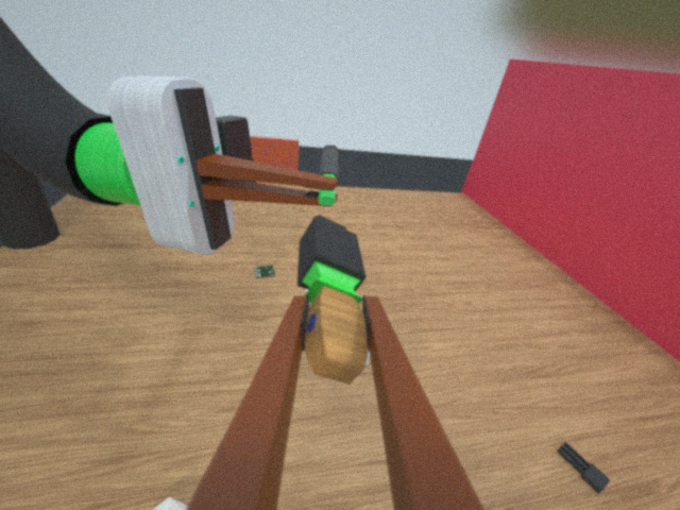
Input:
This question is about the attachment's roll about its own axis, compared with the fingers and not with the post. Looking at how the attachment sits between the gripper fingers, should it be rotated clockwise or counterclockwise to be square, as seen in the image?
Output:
Counterclockwise
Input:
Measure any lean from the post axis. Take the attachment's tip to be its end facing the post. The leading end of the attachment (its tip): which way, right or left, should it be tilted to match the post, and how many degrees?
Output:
Right, 4°
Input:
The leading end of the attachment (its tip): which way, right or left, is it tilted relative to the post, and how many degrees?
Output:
Left, 4°
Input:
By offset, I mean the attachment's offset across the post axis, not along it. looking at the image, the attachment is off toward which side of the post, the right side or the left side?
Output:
the right side
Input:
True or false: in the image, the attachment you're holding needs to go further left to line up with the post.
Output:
True
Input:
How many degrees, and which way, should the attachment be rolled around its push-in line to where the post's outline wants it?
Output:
30° counterclockwise.
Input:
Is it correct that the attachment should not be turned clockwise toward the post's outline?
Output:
Yes
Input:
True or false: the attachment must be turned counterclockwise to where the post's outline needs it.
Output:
True
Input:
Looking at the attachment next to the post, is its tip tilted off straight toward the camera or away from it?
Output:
Its tip is tilted off toward the camera.
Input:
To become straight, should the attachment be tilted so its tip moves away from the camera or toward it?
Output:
It should be tilted so its tip moves away from the camera.
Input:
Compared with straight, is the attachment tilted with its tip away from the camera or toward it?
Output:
It's tilted with its tip toward the camera.
